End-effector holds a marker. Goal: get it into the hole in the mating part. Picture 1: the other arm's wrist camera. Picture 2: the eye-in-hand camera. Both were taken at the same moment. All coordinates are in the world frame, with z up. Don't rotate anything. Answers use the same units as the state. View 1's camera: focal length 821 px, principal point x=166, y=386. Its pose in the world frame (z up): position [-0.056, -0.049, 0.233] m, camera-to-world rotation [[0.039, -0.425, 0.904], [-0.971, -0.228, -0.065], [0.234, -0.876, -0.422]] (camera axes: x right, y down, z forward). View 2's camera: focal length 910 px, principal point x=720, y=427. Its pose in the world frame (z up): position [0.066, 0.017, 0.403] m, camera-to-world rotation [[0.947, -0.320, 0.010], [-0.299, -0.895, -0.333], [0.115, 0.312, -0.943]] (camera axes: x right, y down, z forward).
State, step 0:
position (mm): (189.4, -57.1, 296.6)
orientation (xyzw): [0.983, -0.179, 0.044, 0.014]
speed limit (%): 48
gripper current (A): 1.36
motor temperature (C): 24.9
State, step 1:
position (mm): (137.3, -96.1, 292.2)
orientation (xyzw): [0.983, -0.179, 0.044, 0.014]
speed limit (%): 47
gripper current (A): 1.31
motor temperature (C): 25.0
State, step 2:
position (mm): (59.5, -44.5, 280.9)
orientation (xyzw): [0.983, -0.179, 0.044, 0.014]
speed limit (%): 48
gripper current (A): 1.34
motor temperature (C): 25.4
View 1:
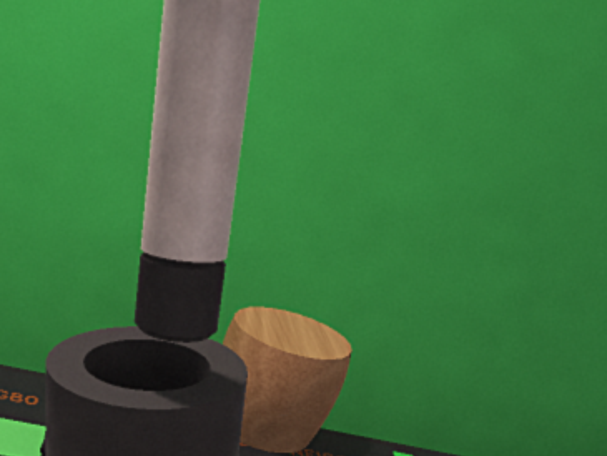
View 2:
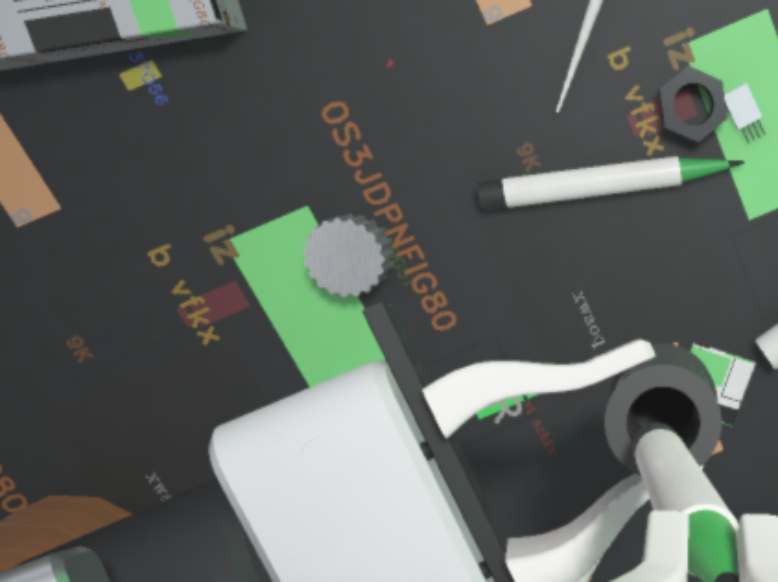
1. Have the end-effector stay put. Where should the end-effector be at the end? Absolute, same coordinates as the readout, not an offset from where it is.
(59.5, -44.5, 280.9)
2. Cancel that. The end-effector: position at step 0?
(189.4, -57.1, 296.6)
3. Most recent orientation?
[0.983, -0.179, 0.044, 0.014]
